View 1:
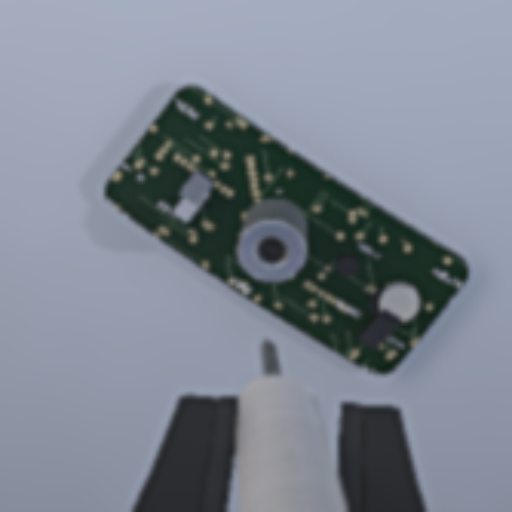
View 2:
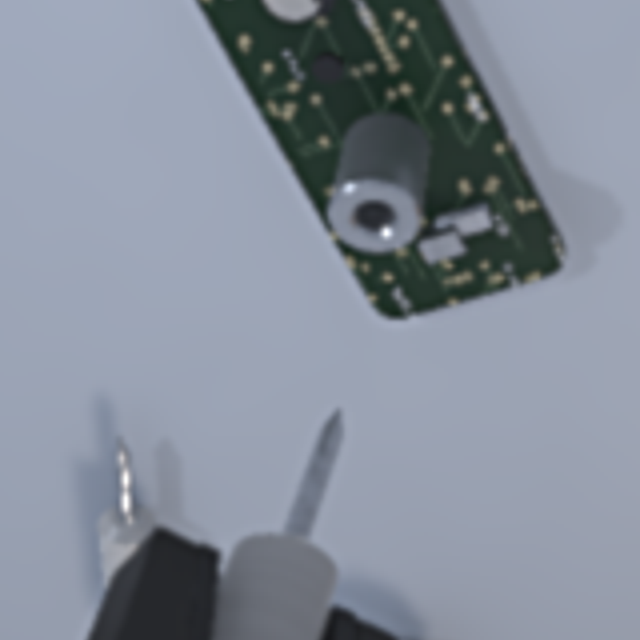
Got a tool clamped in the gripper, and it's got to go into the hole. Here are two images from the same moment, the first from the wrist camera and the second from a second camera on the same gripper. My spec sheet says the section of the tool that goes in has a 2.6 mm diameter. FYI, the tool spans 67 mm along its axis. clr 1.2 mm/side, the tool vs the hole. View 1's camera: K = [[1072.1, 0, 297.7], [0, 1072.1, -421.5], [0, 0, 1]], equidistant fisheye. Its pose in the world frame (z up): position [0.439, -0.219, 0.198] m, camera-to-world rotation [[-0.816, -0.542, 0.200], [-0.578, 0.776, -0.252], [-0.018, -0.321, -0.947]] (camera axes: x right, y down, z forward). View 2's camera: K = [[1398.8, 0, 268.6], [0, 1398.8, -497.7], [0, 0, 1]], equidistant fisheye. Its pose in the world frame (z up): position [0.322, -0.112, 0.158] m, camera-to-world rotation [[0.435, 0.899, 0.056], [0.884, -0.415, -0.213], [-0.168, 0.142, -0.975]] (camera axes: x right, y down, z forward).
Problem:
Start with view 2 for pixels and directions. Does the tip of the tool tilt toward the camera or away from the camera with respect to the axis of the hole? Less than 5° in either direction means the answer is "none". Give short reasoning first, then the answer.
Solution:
If it were straight, the tool would be seen about 46° from end-on
It's seen about 43° from end-on
Its tail end leans 46 - 43 = 3° toward the camera, so its tip points away from the camera
So: none
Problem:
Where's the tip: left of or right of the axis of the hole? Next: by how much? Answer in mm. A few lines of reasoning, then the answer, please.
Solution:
Tip at (339, 409), hole at (374, 218)
Gap along the axis ≈ 36.0 mm
Pushed straight in, it lands at (377, 204)
Its miss has a component of 1.0 px right
Scale that way ≈ 8.31 px/mm
Offset = 1.0 / 8.31 = 0.1 mm
So: right, 0.1 mm
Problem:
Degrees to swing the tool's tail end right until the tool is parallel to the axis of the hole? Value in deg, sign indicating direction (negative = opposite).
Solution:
5
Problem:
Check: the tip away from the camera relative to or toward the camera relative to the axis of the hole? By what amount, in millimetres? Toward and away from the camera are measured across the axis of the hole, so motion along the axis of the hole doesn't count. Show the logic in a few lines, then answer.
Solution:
View 2: tip at (339, 409), hole at (374, 218)
View 1: tip at (265, 339), hole at (271, 251)
Let g be the gap along the axis, d the offset away from view 2's camera, and s the offset to the right in view 2
s ≈ 0.1 mm
In view 2 it looks 20.3 mm out along the axis: 0.61 g + 0.79 d = 20.3
In view 1 it looks 12.6 mm out along the axis: 0.3 g - 0.82 d + 0.49 s = 12.6
Solving: g = 36.0 mm, d = -2.1 mm
So: toward, 2.1 mm
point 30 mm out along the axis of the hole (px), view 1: (262, 311)
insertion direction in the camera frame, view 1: [0.02, 0.32, 0.95]
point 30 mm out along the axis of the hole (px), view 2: (343, 384)
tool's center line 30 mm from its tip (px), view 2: (262, 625)
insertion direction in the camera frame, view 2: [0.17, -0.14, 0.98]
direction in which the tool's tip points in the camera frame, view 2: [0.25, -0.08, 0.96]
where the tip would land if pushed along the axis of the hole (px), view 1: (276, 263)
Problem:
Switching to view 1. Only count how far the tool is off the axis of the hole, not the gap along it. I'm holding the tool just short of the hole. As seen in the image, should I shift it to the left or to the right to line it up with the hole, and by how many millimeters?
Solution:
To the left, 1.0 mm
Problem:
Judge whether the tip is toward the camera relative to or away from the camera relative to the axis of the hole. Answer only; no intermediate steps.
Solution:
away
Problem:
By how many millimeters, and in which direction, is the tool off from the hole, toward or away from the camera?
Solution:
2.0 mm away from the camera
